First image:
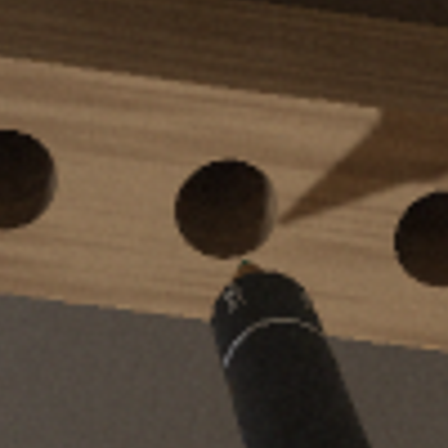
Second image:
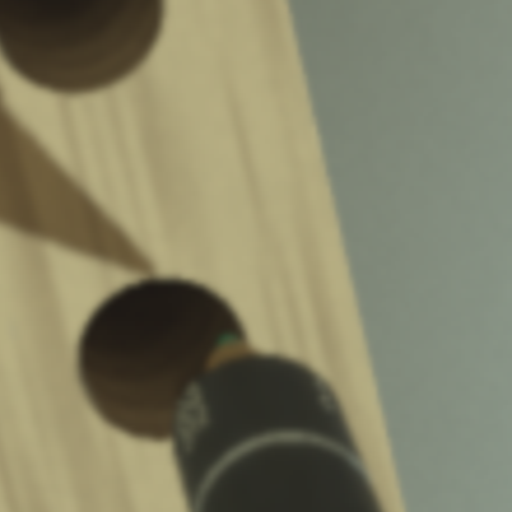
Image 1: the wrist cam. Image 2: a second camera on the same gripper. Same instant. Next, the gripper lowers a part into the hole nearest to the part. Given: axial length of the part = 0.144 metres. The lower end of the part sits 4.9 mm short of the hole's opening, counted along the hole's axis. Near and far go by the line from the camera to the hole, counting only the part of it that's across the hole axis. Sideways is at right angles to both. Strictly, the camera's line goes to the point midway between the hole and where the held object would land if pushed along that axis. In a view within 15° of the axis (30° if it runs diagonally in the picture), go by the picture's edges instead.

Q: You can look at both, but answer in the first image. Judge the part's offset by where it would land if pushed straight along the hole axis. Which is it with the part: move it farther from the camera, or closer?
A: Move it closer to the camera, 4 mm.
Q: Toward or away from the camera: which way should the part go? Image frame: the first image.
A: Toward the camera
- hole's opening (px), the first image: [226, 209]
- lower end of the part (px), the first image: [244, 264]
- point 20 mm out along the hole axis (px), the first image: [251, 277]
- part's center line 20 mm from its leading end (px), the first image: [269, 338]
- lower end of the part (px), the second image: [227, 342]
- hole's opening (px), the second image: [162, 359]
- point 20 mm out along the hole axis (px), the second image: [196, 479]
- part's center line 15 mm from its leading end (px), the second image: [257, 434]
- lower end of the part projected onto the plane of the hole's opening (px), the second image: [218, 315]
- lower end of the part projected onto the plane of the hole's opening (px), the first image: [238, 247]
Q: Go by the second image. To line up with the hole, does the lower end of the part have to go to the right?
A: no
